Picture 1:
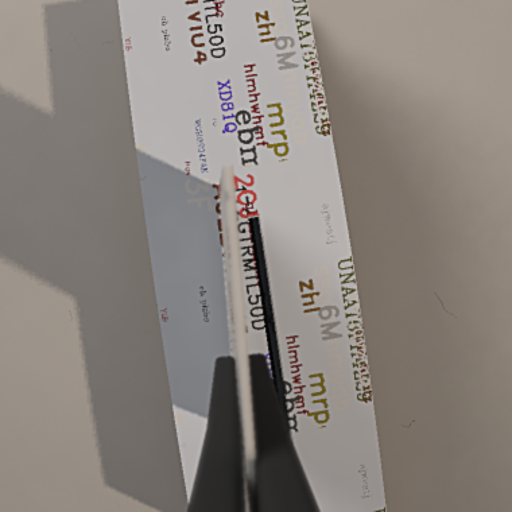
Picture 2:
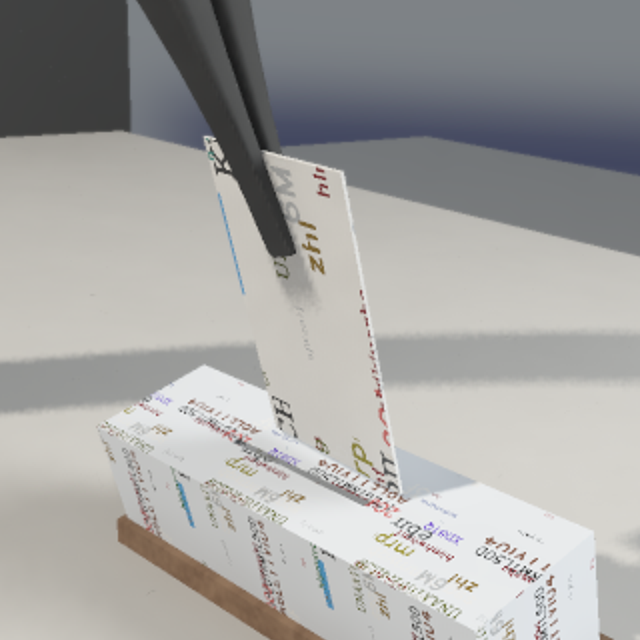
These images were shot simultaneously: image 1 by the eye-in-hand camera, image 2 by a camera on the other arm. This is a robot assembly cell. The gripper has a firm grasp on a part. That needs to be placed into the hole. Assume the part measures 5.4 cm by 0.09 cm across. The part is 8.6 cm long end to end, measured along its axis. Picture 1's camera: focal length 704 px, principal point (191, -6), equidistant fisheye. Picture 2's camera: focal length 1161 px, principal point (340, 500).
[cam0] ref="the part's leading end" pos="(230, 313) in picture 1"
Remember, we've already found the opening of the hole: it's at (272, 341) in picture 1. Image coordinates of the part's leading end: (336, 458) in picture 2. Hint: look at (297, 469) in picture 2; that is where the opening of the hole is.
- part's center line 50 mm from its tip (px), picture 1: (238, 364)
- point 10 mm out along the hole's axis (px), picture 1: (275, 350)
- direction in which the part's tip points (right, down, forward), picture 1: [0.03, 0.30, 0.95]
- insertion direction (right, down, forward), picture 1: [0.04, 0.30, 0.95]
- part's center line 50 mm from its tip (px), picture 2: (299, 293)
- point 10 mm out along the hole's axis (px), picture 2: (290, 439)
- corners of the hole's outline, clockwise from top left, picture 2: (233, 441), (238, 438), (369, 500), (363, 505)
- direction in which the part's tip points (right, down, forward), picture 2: [0.18, 0.80, 0.58]
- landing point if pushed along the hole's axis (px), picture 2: (337, 464)
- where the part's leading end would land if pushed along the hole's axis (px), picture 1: (230, 312)
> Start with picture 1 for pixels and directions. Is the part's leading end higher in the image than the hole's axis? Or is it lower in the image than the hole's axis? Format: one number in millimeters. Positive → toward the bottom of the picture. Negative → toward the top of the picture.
-7
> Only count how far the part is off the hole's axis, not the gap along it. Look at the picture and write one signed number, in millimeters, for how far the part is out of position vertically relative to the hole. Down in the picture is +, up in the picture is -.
-7 mm
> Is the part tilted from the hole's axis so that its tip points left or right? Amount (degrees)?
left, 1 degree
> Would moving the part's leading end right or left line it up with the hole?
right
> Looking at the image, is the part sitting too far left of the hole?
Yes
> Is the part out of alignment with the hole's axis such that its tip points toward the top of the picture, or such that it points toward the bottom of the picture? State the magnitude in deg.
0 degrees
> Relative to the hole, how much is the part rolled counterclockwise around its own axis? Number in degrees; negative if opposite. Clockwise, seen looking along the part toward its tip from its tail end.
-4
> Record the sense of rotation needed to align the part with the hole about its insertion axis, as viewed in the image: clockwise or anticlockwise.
anticlockwise
